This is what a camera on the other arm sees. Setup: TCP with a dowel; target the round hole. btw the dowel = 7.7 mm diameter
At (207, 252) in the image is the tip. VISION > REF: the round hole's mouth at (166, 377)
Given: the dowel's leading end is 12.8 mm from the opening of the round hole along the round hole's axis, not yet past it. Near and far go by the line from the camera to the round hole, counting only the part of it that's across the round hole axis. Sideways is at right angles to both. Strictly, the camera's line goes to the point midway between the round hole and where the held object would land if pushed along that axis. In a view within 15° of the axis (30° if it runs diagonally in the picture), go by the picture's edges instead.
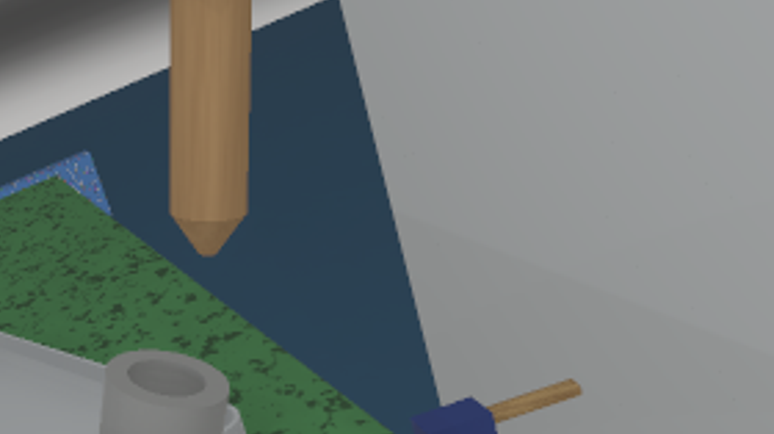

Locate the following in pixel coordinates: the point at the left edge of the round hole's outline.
(127, 370)

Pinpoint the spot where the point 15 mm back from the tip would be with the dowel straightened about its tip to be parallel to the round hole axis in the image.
(225, 114)

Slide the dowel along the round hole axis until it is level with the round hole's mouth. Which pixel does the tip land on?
(193, 359)

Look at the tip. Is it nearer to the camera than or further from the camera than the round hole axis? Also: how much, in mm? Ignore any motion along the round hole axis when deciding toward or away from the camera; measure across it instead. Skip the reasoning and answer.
5.3 mm further

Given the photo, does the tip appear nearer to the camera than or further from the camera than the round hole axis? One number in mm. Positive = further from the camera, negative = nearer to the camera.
5.3

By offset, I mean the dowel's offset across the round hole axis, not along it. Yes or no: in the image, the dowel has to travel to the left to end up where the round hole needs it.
Yes

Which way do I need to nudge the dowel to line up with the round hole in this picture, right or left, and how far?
Left, 2.5 mm

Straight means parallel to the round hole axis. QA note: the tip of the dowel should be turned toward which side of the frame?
Left

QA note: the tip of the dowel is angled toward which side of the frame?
Right

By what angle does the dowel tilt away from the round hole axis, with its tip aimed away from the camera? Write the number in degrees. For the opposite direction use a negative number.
-1.5

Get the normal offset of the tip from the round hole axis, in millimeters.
5.9
